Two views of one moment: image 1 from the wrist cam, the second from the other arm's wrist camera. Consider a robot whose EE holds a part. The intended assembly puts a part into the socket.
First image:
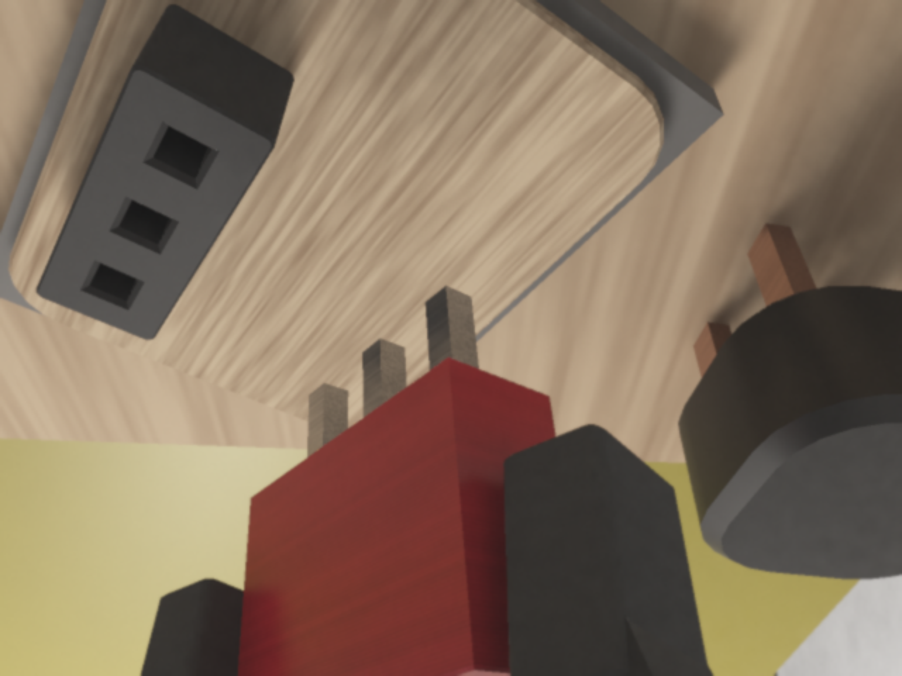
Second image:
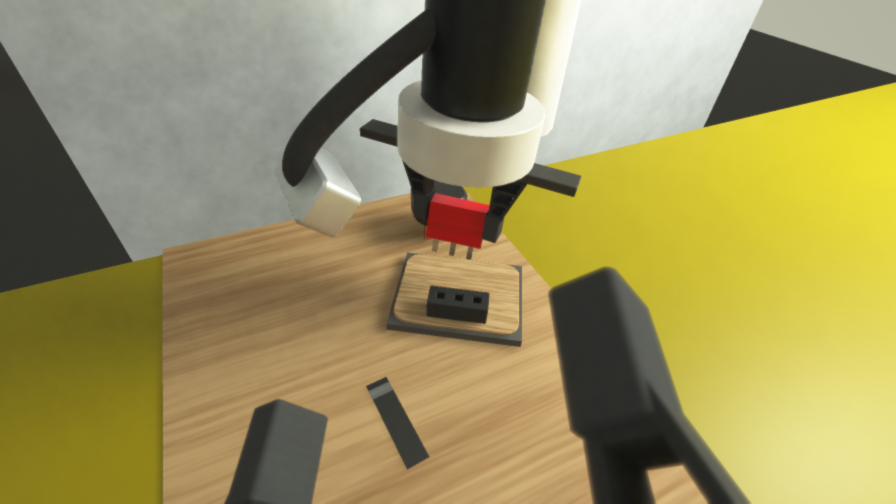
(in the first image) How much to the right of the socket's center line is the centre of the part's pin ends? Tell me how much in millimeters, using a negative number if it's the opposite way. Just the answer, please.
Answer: 30

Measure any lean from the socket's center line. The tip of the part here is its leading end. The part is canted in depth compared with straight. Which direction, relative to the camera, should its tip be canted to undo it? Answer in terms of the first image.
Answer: Away from the camera

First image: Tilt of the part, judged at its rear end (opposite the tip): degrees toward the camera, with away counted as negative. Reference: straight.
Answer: -7°

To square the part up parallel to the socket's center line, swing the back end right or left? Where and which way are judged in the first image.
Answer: Left

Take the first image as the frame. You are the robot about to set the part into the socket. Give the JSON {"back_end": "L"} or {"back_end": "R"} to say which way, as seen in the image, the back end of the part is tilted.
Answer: {"back_end": "R"}

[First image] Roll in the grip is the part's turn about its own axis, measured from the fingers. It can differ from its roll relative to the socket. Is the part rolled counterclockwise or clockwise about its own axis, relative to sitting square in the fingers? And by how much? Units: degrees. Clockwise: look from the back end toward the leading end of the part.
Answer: 11° counterclockwise

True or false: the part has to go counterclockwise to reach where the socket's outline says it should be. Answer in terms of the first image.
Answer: True.

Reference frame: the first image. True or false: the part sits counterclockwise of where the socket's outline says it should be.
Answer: False.
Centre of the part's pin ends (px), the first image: (383, 349)
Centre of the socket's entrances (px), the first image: (143, 226)
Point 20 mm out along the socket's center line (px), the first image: (88, 352)
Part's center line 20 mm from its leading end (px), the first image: (388, 510)
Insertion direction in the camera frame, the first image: [0.02, -0.73, 0.68]
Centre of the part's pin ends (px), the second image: (451, 254)
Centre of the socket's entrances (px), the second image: (458, 297)
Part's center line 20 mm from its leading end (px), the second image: (456, 229)
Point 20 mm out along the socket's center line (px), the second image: (460, 275)
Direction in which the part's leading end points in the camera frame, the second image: [-0.14, 0.83, 0.55]
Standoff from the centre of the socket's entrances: 11 mm
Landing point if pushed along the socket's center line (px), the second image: (450, 265)
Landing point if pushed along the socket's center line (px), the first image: (389, 288)
